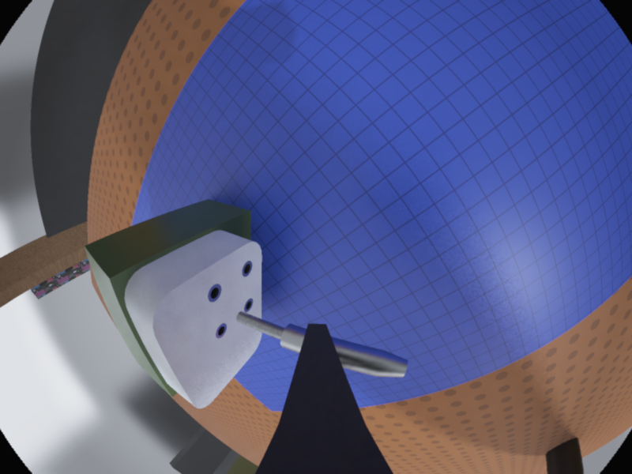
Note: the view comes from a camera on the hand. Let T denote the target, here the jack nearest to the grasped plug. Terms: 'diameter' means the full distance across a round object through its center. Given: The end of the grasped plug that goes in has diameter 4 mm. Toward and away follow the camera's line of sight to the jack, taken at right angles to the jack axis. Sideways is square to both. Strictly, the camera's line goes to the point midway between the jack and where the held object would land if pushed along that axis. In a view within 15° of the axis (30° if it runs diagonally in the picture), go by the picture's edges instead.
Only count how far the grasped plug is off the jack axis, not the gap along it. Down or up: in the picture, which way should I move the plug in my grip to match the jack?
up
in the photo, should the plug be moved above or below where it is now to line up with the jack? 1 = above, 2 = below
1
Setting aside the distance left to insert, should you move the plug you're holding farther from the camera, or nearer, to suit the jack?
Farther
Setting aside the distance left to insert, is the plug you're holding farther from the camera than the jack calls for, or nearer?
Nearer
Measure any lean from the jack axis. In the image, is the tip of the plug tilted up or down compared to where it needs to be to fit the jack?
down
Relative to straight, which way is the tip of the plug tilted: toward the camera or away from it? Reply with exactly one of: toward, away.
away
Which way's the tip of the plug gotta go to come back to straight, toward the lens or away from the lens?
Toward
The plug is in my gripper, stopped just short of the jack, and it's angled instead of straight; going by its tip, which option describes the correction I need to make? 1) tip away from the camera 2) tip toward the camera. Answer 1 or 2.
2
